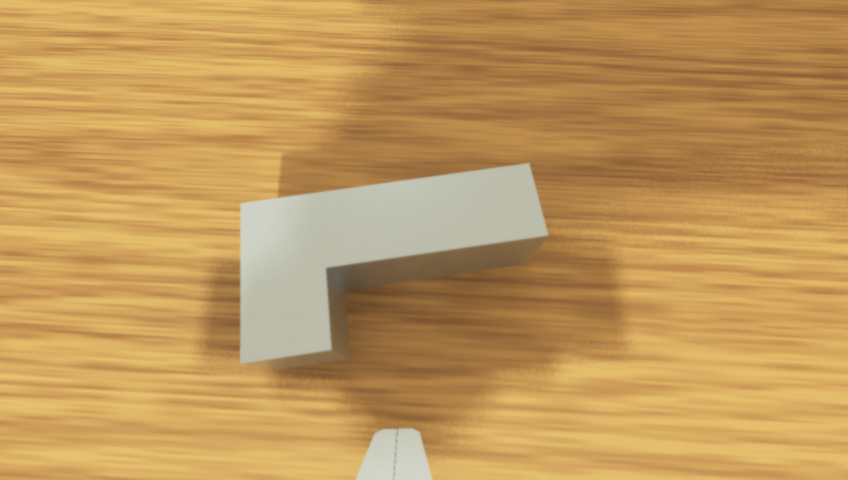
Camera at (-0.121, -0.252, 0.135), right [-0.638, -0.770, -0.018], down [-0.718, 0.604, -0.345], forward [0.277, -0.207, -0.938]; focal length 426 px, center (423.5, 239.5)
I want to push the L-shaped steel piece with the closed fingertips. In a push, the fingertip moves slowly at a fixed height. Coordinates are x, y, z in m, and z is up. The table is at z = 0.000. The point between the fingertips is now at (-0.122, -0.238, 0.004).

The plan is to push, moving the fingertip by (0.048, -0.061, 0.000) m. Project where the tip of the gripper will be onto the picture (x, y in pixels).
(451, 191)

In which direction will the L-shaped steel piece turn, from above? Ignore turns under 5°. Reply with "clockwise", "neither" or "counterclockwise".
counterclockwise
